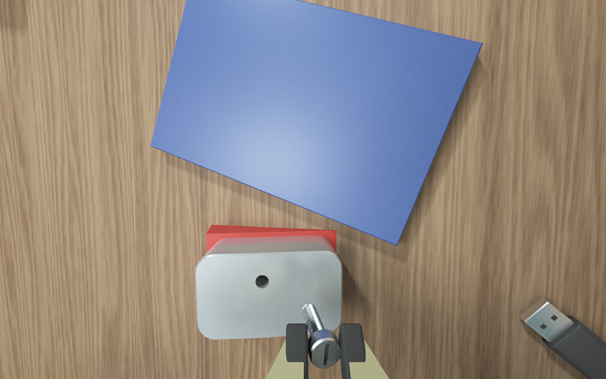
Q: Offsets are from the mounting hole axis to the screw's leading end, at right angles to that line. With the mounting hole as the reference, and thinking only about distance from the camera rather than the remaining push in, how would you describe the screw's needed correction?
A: Closer to the camera
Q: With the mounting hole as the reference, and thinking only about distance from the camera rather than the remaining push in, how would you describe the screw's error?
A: Further from the camera than the target
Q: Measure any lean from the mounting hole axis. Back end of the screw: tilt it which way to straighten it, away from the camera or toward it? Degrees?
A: Toward the camera, 3°
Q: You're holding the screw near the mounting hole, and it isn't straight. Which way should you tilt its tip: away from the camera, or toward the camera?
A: away
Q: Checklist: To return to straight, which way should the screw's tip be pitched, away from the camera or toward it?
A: The tip should be pitched 3° away from the camera.
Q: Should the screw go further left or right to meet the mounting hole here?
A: left
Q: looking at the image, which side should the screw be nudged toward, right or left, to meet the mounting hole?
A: left
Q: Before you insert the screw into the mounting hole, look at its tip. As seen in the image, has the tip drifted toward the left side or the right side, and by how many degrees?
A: The left side, 8 degrees
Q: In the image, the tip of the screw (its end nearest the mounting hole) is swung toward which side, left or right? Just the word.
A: left
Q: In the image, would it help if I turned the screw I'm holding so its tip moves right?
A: Yes
